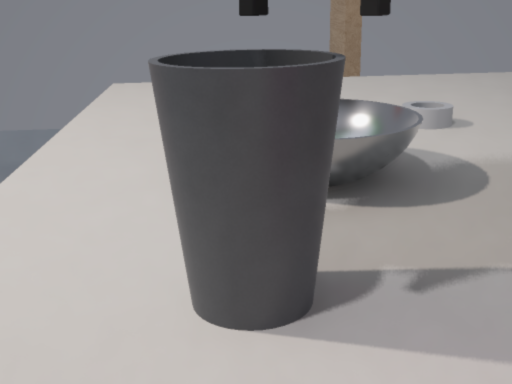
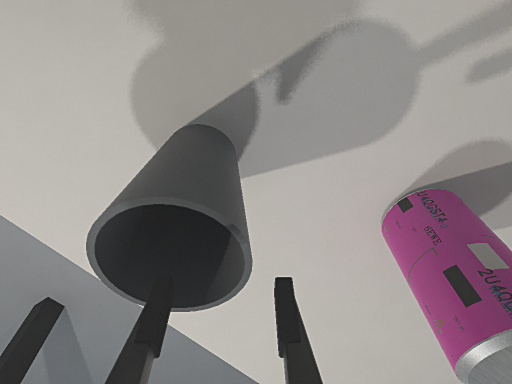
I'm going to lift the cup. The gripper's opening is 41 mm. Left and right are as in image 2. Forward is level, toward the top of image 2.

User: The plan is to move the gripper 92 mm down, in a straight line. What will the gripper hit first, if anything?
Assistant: Nothing

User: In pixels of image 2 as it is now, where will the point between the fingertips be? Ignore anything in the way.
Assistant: [234, 170]

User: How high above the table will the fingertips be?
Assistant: 25 mm
